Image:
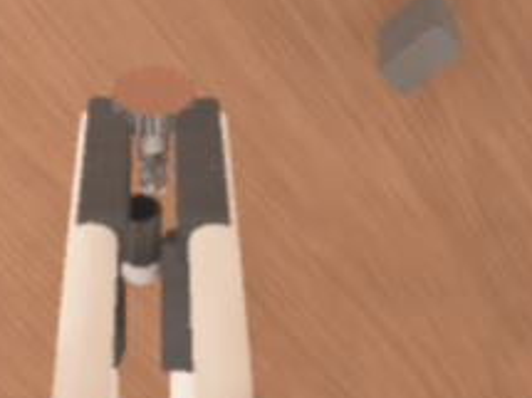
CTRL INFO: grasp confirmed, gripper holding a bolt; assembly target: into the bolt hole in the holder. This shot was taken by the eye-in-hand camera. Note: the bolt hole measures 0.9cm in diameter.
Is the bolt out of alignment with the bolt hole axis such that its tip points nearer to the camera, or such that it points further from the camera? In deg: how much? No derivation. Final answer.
Nearer, 1°

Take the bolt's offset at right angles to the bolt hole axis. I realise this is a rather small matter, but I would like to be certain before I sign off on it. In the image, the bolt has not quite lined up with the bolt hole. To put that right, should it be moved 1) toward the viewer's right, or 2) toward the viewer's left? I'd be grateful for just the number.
2

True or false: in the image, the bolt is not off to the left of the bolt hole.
True

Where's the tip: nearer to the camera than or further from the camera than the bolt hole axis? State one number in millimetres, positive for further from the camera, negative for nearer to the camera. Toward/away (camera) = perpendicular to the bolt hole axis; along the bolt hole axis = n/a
+2

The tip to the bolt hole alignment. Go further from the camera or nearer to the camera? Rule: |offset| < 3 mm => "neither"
neither

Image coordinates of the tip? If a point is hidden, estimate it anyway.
(153, 184)

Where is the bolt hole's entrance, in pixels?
(140, 207)

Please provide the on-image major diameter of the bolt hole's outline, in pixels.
35 px

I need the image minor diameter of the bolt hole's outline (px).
25 px

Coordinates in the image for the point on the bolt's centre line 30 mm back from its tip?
(153, 91)

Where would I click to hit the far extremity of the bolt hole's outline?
(140, 195)

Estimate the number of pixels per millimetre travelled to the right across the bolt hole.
3.9

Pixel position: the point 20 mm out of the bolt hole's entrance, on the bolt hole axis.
(139, 152)

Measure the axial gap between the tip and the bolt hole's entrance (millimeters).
7 mm

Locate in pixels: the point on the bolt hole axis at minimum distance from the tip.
(140, 189)

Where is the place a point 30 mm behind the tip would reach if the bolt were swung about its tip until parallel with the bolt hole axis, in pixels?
(154, 92)

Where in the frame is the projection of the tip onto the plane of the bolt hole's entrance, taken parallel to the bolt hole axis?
(153, 202)
